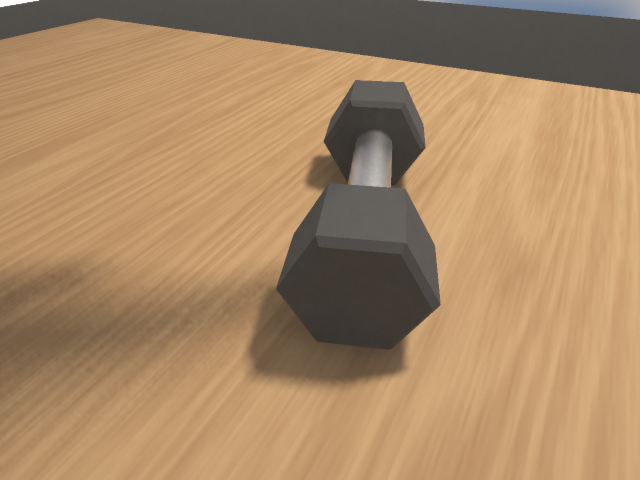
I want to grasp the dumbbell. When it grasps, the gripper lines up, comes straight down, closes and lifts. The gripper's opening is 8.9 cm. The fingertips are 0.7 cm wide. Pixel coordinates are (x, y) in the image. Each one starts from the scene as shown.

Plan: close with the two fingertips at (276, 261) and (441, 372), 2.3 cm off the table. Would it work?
No.

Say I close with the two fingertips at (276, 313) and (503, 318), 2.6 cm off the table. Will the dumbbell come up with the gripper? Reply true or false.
false

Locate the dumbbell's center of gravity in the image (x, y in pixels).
(369, 184)
